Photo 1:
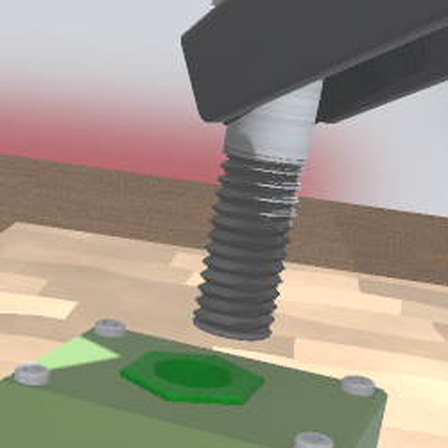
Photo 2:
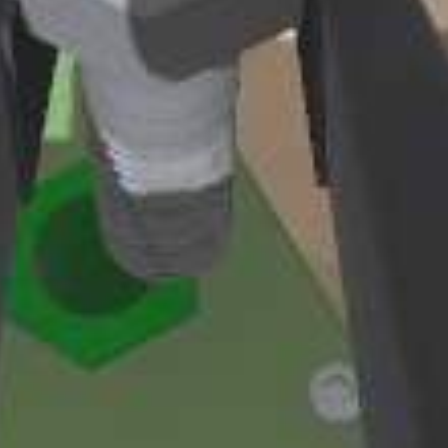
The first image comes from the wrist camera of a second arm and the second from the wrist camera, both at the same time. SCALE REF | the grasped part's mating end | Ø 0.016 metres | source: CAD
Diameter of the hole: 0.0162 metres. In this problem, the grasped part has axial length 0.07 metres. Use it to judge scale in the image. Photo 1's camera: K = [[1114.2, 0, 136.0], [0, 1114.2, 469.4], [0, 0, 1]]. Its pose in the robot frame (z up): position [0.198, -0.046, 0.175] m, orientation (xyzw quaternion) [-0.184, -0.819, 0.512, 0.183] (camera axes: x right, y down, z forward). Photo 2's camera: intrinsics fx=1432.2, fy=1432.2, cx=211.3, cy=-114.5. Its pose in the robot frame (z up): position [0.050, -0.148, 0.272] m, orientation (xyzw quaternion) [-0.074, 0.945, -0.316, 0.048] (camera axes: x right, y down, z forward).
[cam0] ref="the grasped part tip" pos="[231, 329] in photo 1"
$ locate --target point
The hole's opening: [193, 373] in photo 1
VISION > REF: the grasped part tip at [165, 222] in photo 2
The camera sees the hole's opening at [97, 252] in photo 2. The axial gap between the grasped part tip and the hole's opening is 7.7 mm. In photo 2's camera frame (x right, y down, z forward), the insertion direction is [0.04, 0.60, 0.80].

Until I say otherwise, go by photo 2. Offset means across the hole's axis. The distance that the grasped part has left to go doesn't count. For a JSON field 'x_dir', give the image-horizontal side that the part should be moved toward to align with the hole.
left

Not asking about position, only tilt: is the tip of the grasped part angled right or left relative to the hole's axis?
left
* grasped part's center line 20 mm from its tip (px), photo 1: [250, 226]
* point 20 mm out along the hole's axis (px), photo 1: [207, 271]
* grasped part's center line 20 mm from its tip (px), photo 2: [162, 144]
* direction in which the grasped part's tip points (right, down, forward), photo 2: [-0.01, 0.60, 0.80]
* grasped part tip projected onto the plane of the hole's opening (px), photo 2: [169, 248]
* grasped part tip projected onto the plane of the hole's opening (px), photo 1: [225, 366]

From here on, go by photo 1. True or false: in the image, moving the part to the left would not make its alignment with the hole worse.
True
